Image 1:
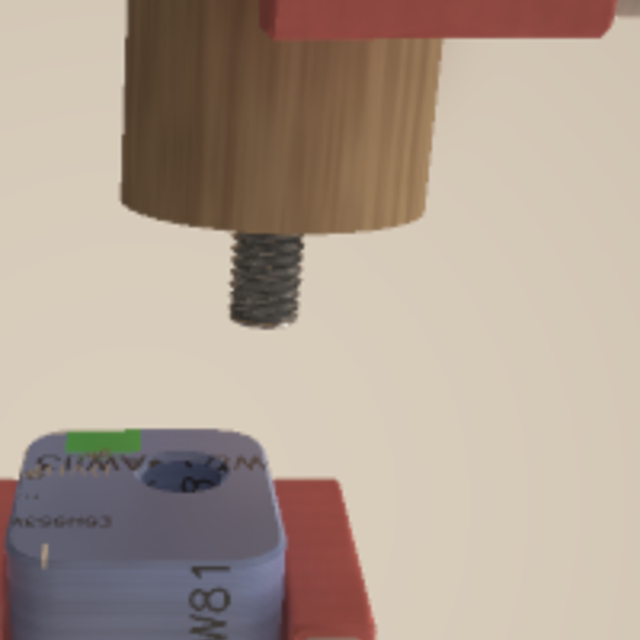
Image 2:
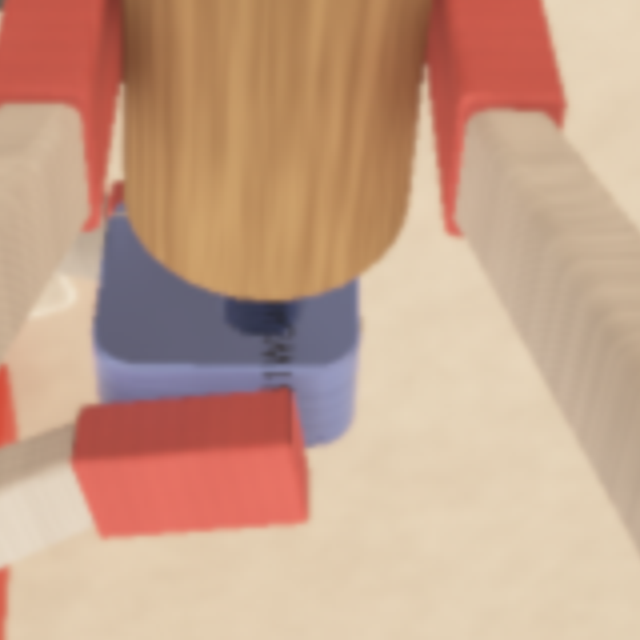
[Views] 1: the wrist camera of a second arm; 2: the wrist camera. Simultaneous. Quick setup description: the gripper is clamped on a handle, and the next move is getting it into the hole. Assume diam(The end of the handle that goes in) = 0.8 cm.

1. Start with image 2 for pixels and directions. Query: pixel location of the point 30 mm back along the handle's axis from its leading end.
(272, 67)
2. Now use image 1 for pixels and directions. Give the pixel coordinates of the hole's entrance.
(181, 470)
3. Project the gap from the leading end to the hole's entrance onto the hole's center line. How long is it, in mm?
18.3 mm
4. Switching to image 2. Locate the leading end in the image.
(263, 258)
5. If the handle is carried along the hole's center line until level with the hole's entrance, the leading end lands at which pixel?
(262, 357)
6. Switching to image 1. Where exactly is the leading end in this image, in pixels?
(262, 319)
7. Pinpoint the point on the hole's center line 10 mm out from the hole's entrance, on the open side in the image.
(183, 391)
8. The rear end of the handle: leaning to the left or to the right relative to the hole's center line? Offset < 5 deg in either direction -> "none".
none
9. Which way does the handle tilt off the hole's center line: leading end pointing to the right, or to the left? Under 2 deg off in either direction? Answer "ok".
ok
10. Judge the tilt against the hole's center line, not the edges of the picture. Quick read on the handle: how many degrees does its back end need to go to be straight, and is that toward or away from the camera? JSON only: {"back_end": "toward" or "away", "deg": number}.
{"back_end": "toward", "deg": 1.6}
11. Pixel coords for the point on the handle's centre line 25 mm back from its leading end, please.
(279, 76)
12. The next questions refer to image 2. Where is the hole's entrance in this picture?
(261, 301)
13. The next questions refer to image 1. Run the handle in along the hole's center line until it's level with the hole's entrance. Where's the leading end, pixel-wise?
(255, 469)
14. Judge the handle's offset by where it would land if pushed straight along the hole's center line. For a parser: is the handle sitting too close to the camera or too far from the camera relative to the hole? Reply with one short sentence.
It is too far from the camera.
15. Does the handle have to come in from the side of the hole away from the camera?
Yes
